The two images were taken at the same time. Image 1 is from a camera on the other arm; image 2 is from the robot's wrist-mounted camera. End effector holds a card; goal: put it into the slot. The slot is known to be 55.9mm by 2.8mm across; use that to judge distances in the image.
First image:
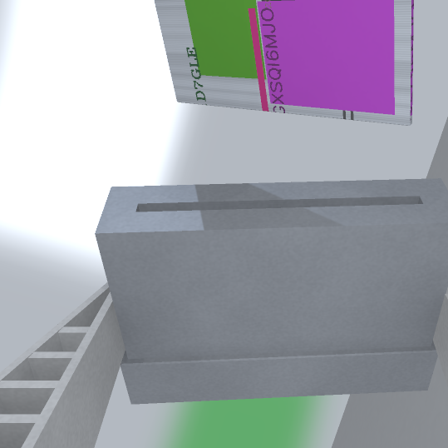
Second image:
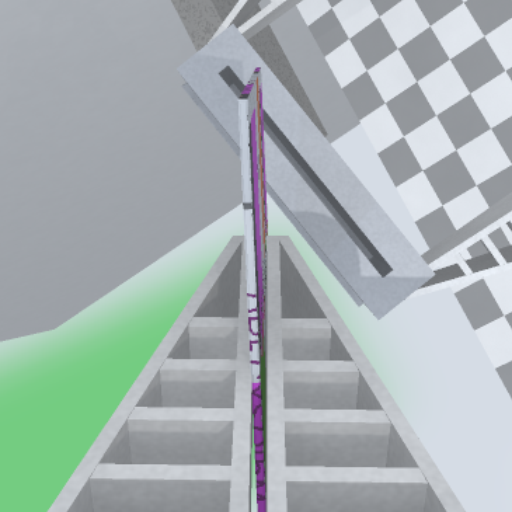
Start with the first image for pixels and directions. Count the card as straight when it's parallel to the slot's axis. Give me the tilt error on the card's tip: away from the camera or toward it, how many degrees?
Toward the camera, 6°
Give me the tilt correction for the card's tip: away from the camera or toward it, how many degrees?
Away from the camera, 6°
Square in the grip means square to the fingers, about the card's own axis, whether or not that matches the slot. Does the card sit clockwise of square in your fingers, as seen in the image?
No
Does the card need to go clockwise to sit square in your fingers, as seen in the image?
Yes
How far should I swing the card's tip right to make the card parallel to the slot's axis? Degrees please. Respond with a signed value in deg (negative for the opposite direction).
-7
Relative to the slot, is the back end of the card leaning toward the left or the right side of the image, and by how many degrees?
Toward the left side, 7 degrees
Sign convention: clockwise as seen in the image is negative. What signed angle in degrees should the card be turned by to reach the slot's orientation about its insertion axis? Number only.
36
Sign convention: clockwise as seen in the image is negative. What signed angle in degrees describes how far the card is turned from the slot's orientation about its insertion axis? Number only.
-36
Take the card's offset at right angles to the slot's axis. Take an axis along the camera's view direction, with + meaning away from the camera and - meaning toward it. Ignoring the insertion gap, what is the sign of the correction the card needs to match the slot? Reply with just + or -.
-
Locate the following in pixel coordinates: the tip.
[279, 112]
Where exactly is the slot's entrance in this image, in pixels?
[281, 203]
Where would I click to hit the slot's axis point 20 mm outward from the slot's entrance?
[282, 108]
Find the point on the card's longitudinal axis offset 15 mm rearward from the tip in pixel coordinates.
[269, 31]
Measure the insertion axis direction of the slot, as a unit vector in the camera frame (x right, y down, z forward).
[-0.01, 0.79, 0.62]
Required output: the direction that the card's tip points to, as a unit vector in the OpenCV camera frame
[0.12, 0.84, 0.53]
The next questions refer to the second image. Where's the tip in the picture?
[264, 204]
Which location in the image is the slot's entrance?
[305, 171]
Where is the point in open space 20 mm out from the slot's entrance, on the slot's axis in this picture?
[310, 169]
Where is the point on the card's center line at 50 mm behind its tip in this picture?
[260, 271]
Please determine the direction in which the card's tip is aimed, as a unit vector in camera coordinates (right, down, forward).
[0.02, -0.14, 0.99]
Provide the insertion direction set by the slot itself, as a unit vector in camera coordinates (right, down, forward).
[0.01, 0.03, 1.00]
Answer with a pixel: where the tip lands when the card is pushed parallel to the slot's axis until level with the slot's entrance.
[264, 203]
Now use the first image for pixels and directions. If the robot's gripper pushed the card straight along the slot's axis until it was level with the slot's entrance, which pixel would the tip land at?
[278, 174]
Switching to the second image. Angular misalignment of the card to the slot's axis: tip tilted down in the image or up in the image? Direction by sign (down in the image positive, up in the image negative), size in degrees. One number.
-10
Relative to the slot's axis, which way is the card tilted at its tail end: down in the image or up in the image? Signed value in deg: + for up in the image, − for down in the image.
-10
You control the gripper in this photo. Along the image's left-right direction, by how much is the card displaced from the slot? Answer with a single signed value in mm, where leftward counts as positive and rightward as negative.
+8.7 mm
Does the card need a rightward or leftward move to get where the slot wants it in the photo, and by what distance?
Rightward, 8.7 mm
